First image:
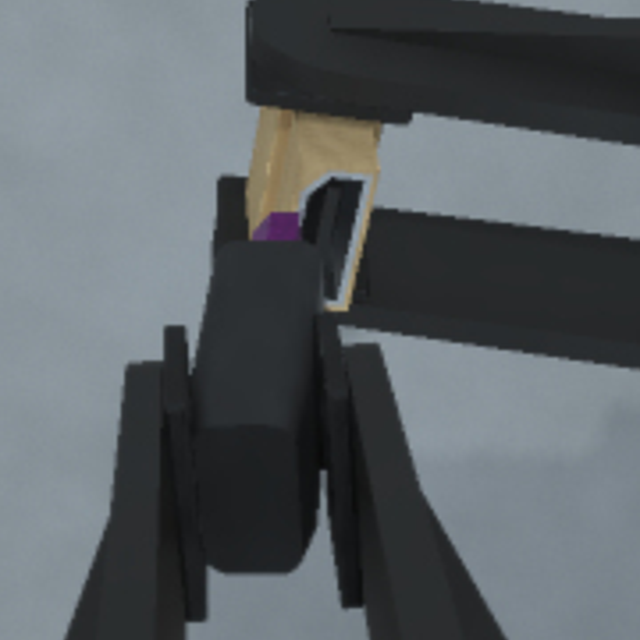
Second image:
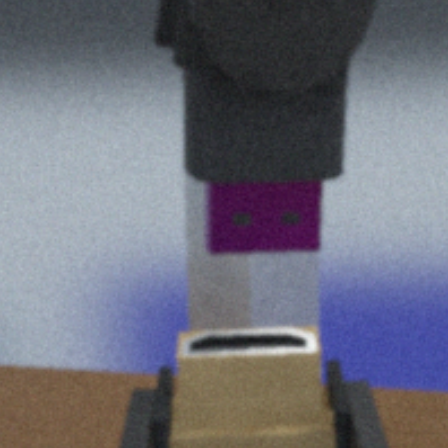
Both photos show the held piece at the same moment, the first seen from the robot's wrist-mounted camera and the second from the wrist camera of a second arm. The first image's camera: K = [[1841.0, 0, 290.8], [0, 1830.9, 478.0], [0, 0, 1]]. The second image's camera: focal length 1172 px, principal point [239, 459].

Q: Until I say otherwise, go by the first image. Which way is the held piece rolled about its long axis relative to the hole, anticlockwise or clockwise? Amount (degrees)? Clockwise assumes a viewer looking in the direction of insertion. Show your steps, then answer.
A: Across its leading end, its midline runs from [257, 274] to [303, 274]
Matched to the hole, that would run from [257, 270] to [303, 278]
So it's rolled about 13° anticlockwise
Final answer: 13° anticlockwise

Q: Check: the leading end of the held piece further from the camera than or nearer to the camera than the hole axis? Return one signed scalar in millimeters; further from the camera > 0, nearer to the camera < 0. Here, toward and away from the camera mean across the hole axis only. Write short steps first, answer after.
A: The first image: leading end at [280, 274], hole at [324, 239]
The second image: leading end at [261, 250], hole at [248, 342]
Let g be the gap along the axis, d the offset away from the first image's camera, and s the offset to the right in the first image
s ≈ -4.8 mm
In the first image it looks 2.7 mm out along the axis: 0.57 g + 0.82 d + 0.02 s = 2.7
In the second image it looks 11.3 mm out along the axis: 0.91 g - 0.11 d - 0.39 s = 11.3
Solving: g = 9.9 mm, d = -3.5 mm
Final answer: -3.5

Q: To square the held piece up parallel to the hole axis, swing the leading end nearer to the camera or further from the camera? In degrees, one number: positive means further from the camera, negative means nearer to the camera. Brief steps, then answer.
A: If it were straight, the held piece would be seen about 36° from end-on
It's seen about 31° from end-on
Its back end leans 36 - 31 = 5° nearer to the camera, so its leading end points further from the camera
Final answer: -5

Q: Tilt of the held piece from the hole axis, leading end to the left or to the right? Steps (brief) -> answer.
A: Leading end at [280, 274]
30 mm back along its center line: [254, 460]
If it were straight, that would be at [301, 481]
The difference has a component of 43.0 px to the left
At about 11.96 px/mm, that's 43.0 / 11.96 = 3.6 mm
Its back end leans asin(3.6 / 30) = 7° that way, so its leading end points to the right
Final answer: right

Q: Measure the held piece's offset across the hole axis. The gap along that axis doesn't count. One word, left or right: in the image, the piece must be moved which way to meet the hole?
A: right

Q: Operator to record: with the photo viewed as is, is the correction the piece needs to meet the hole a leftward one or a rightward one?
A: Rightward
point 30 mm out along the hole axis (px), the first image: [350, 429]
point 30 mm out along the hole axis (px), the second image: [238, 96]
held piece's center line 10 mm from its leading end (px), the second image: [262, 168]
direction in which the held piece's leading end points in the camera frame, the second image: [-0.01, 0.93, 0.37]
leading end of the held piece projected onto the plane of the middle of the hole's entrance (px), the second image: [263, 323]
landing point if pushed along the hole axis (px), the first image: [274, 216]
